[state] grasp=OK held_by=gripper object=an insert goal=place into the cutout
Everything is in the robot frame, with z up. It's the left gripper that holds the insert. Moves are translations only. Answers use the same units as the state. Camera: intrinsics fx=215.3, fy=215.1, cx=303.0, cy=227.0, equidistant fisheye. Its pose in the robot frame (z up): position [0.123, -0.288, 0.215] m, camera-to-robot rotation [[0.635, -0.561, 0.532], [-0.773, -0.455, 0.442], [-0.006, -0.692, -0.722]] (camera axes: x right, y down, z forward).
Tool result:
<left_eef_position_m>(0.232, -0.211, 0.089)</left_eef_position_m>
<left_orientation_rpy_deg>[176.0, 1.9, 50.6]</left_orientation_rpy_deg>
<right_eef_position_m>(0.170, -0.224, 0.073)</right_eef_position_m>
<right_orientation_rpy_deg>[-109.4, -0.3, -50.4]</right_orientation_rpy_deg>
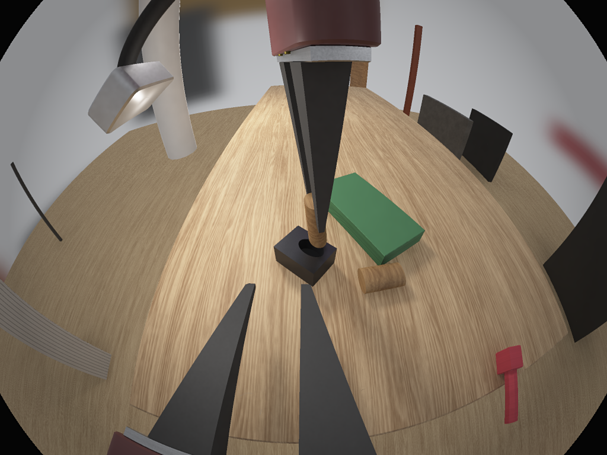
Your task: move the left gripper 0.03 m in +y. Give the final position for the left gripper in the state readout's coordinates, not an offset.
(0.232, -0.181, 0.089)
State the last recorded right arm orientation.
[-109.4, -0.3, -50.4]
